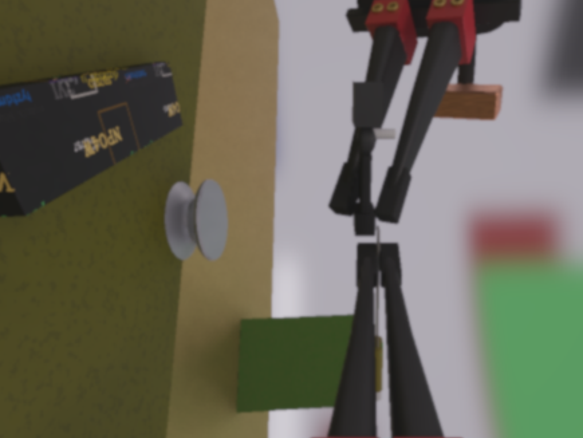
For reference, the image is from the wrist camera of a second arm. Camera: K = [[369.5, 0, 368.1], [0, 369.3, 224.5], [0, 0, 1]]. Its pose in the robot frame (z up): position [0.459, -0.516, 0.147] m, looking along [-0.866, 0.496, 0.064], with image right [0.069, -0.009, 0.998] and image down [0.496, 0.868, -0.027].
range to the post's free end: 16.7 cm

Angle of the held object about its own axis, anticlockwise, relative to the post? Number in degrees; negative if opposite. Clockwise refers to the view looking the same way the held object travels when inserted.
+5

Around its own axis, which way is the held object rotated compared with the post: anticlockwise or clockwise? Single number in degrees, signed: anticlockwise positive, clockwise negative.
+5
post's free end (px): [378, 228]

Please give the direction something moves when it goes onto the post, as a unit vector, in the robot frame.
[0.16, 0.99, 0.00]
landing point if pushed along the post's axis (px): [363, 235]

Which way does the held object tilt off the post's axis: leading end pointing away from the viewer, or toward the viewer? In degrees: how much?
2 degrees away
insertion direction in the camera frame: [0.00, 0.94, 0.35]

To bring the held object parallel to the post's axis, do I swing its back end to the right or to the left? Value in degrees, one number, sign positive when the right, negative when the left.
-2

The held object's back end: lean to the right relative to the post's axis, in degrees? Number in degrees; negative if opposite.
+2
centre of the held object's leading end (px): [363, 229]
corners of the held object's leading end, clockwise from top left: [352, 222], [372, 222], [375, 236], [354, 236]

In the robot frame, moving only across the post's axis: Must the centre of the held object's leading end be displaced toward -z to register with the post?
no

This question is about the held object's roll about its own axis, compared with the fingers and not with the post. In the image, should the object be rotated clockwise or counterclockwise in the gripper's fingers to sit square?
clockwise

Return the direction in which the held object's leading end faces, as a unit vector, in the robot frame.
[0.13, 0.99, -0.03]
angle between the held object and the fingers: 42 degrees
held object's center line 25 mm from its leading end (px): [365, 172]
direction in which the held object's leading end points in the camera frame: [-0.03, 0.93, 0.38]

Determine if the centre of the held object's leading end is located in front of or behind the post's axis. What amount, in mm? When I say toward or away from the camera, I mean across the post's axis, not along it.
8 mm in front

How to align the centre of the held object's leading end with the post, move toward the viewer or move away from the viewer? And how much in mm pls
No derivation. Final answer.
8 mm away
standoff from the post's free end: 3 mm
